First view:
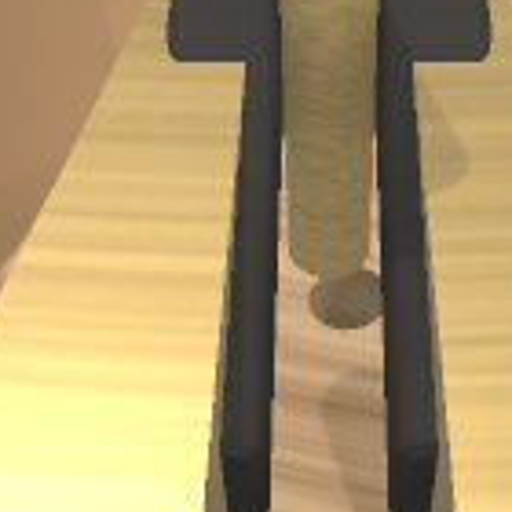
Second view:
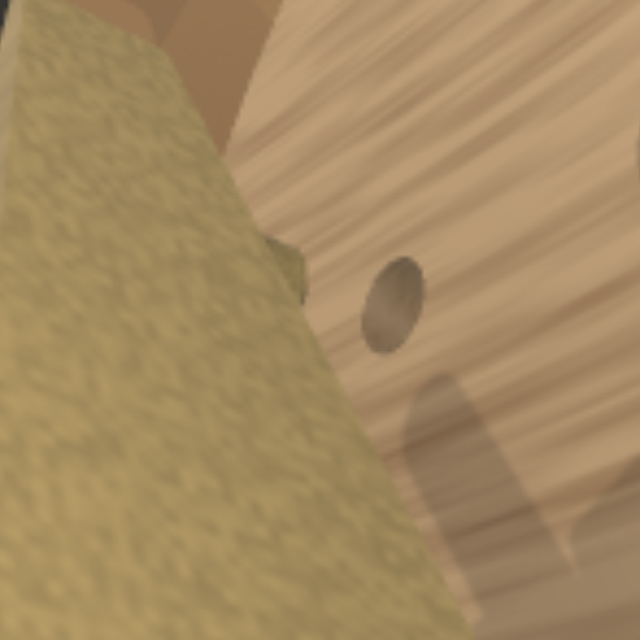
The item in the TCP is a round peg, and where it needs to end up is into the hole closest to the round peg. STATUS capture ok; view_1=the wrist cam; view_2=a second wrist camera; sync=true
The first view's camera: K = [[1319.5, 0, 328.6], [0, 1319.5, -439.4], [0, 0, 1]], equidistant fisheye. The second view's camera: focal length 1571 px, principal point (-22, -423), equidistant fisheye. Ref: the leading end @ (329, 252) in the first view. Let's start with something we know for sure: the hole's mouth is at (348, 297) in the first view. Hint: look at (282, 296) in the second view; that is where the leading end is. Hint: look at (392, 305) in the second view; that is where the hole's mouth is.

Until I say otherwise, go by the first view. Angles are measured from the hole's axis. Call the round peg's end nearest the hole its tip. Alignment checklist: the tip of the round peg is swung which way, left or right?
left
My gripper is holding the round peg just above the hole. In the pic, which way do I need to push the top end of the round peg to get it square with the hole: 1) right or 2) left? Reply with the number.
2
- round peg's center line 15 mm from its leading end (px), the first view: (329, 120)
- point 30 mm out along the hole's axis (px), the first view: (292, 35)
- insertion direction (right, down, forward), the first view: [0.13, 0.91, 0.39]
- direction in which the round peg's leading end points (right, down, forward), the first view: [0.00, 0.92, 0.40]
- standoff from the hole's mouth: 8.1 mm
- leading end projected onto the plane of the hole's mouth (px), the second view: (391, 325)
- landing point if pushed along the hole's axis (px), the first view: (342, 310)
